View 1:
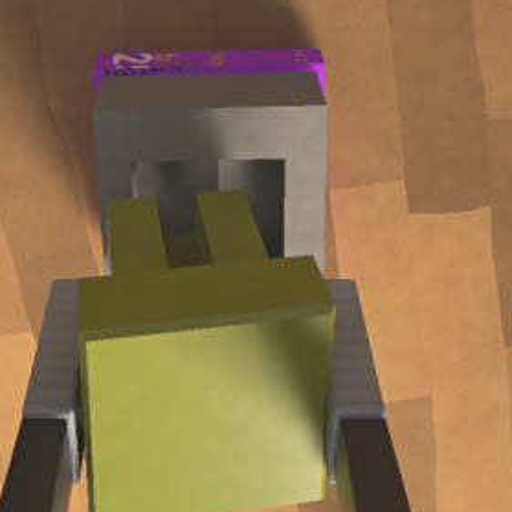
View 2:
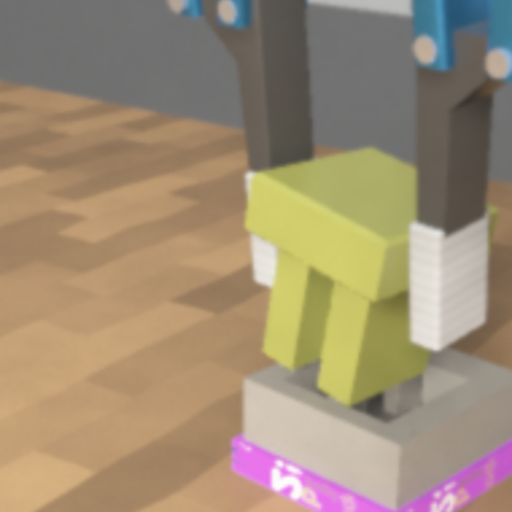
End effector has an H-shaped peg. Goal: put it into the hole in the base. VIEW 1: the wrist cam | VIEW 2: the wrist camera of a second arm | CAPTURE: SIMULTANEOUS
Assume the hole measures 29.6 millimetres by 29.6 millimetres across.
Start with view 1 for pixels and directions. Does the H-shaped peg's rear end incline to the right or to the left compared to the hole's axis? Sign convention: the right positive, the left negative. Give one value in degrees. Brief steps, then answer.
Tip at (175, 249)
30 mm back along its center line: (198, 363)
If it were straight, that would be at (168, 366)
The difference has a component of 29.7 px to the right
At about 6.25 px/mm, that's 29.7 / 6.25 = 4.8 mm
Its rear end leans asin(4.8 / 30) = 9° that way, so its tip points to the left
Final answer: 9

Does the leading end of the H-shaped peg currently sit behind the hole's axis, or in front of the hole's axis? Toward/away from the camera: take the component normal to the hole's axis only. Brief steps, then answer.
View 1: tip at (175, 249), hole at (209, 226)
View 2: tip at (344, 366), hole at (377, 379)
Let g be the gap along the axis, d the offset away from view 1's camera, and s the offset to the right in view 1
s ≈ -6.6 mm
In view 1 it looks 4.2 mm out along the axis: 0.57 g + 0.82 d + 0.03 s = 4.2
In view 2 it looks 2.6 mm out along the axis: 0.9 g - 0.33 d - 0.28 s = 2.6
Solving: g = 2.2 mm, d = 3.8 mm
Final answer: Behind

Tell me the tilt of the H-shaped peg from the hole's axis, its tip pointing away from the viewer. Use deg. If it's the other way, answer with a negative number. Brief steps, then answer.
Tip at (175, 249)
30 mm back along its center line: (198, 363)
If it were straight, that would be at (168, 366)
The difference has a component of 2.6 px toward the viewer
At about 5.04 px/mm, that's 2.6 / 5.04 = 0.5 mm
Its rear end leans asin(0.5 / 30) = 1° that way, so its tip points away from the viewer
Final answer: 1
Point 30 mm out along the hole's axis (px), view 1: (210, 338)
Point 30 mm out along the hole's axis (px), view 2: (384, 251)
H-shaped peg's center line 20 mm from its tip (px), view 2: (359, 286)
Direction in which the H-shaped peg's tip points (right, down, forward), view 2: [-0.17, 0.83, 0.53]
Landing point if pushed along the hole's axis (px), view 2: (343, 375)
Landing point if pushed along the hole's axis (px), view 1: (175, 242)

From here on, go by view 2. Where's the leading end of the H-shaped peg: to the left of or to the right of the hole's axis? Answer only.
Left

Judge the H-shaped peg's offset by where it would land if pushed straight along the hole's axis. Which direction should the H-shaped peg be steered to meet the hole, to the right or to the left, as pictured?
It should be steered to the right.
